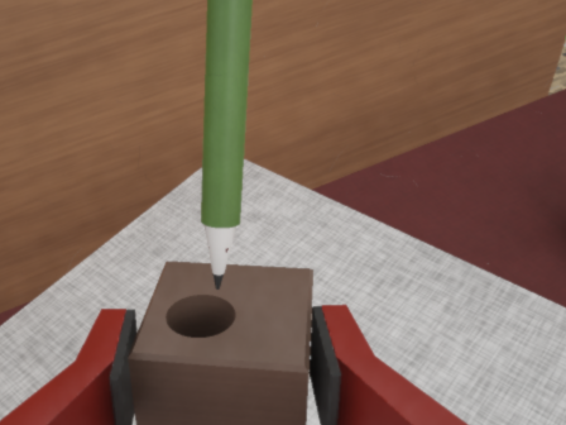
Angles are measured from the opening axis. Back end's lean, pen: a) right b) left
a
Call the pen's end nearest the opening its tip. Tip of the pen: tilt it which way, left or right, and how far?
5° to the right
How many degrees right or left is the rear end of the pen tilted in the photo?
5° right.
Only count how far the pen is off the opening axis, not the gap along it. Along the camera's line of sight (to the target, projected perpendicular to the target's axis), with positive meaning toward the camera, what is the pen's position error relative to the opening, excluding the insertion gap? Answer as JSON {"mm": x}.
{"mm": -7.3}
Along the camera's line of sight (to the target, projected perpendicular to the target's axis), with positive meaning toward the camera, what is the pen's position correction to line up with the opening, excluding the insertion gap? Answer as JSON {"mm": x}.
{"mm": 7.3}
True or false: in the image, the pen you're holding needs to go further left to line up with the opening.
True
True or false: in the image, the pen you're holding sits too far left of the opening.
False
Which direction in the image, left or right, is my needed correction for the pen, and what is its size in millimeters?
Left, 4.2 mm
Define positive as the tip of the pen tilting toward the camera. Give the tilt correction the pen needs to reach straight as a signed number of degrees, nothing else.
-9
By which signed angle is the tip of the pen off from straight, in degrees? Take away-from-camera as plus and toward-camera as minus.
-9°
